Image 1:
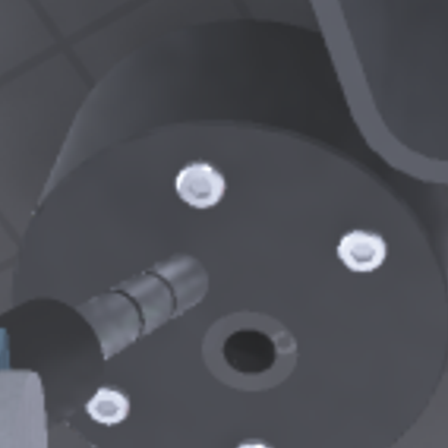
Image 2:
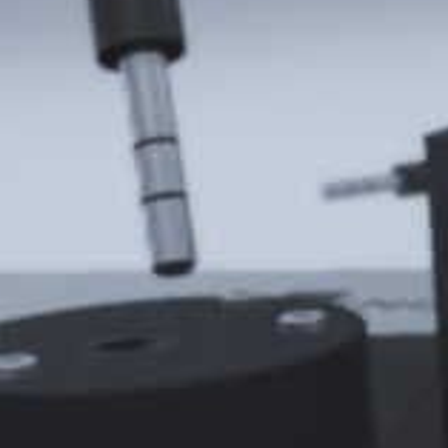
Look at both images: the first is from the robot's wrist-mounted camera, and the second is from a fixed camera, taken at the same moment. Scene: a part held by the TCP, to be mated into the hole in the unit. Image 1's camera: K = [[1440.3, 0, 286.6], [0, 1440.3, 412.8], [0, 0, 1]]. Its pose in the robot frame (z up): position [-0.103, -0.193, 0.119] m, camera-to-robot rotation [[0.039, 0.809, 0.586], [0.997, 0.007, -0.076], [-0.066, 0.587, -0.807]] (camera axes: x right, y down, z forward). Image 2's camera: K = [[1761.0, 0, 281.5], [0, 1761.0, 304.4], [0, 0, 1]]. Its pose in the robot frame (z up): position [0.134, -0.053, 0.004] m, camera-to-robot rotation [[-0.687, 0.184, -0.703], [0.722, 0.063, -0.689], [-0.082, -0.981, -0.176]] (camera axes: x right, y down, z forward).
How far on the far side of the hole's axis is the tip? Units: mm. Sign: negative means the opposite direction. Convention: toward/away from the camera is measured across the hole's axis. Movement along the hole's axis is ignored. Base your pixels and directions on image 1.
-12.9

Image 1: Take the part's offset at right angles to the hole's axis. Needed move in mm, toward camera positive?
-12.9 mm

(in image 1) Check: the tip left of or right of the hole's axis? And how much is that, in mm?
left, 9.3 mm

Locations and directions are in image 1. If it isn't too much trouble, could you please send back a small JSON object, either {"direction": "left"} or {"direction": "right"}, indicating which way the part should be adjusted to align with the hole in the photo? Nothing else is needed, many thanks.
{"direction": "right"}

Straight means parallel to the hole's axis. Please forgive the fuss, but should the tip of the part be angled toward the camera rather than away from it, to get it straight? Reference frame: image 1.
Yes

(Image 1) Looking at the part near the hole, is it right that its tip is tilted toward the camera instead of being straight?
No

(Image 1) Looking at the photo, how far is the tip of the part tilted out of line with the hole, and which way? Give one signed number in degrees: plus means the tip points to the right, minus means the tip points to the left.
22°
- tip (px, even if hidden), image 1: (188,277)
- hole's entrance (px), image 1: (249,351)
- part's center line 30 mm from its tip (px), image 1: (53,355)
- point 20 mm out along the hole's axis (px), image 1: (235,445)
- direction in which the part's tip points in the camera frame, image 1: [0.41, -0.35, 0.85]
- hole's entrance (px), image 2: (125,345)
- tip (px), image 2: (175,273)
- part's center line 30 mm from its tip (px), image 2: (141,55)
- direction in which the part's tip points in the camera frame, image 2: [0.16, 0.96, -0.23]
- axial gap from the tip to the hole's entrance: 5.9 mm
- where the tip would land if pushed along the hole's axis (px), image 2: (179,318)
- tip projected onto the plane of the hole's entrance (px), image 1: (194,253)

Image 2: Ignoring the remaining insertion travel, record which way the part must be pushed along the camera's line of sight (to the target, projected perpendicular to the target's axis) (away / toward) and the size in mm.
Toward, 14.3 mm

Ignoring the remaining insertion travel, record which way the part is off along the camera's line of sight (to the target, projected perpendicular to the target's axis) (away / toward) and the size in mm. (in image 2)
Away, 14.3 mm
